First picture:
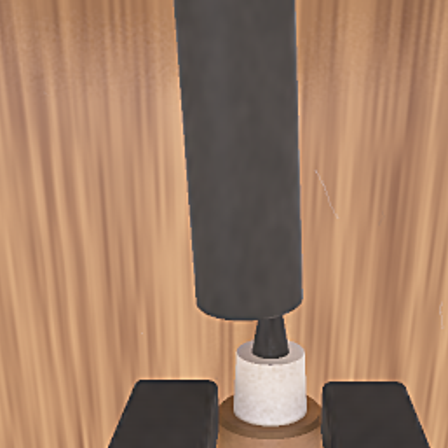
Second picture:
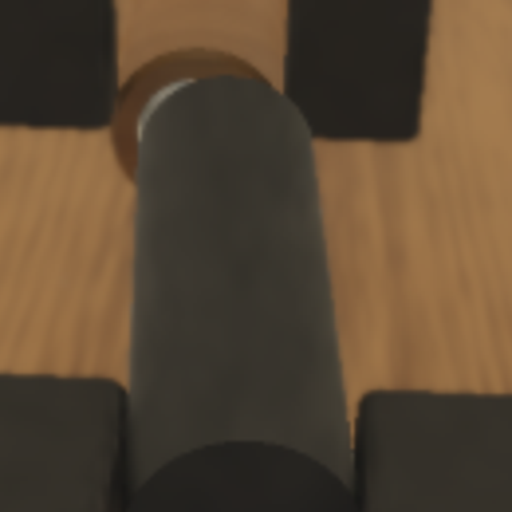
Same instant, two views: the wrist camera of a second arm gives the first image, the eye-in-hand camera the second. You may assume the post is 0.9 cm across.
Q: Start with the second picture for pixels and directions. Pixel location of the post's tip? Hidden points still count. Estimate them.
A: (190, 211)

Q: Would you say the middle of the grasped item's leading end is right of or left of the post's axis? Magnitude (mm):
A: 2 mm right

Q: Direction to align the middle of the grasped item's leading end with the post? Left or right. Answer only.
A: Left

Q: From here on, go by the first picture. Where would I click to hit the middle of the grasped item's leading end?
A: (249, 302)

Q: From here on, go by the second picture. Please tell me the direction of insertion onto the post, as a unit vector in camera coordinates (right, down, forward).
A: [0.04, -0.52, 0.85]

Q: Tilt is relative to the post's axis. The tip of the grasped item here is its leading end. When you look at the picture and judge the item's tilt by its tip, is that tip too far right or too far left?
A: The tip is too far left.

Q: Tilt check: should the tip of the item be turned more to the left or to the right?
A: right

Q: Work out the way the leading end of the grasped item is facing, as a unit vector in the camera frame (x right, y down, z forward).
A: [-0.01, -0.52, 0.85]

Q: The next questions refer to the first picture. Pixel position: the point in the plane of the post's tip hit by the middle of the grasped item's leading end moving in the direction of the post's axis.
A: (249, 329)

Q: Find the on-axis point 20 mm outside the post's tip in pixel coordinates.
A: (272, 136)

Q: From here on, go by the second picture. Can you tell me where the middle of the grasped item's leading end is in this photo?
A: (225, 155)

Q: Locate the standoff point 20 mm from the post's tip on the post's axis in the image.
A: (176, 358)

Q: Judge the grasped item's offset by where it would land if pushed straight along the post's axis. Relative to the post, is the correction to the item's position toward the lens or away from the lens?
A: Away from the lens

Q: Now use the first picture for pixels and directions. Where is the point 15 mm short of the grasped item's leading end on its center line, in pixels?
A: (242, 164)

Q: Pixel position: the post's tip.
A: (270, 311)

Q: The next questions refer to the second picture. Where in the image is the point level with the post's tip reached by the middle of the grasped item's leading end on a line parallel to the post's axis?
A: (227, 136)

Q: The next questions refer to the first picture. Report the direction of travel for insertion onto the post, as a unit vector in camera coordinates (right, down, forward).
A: [-0.01, 0.92, 0.40]

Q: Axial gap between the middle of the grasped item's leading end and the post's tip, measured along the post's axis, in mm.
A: 3 mm
